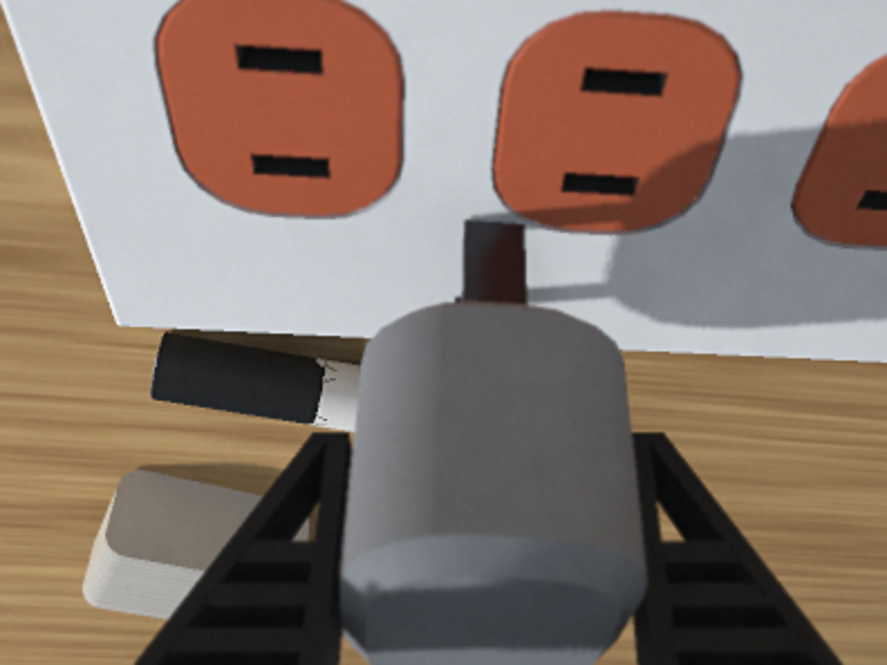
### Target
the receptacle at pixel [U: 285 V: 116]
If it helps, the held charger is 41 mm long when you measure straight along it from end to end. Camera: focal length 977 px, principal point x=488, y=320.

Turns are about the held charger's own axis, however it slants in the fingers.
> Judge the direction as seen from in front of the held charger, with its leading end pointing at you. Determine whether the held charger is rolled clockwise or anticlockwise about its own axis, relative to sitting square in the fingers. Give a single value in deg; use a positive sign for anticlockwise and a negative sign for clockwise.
5.9
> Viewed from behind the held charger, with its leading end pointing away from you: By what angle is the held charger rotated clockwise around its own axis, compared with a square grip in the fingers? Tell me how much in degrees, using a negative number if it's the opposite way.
5.9
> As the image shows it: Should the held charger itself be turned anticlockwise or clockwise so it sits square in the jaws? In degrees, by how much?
Anticlockwise, 5.9°
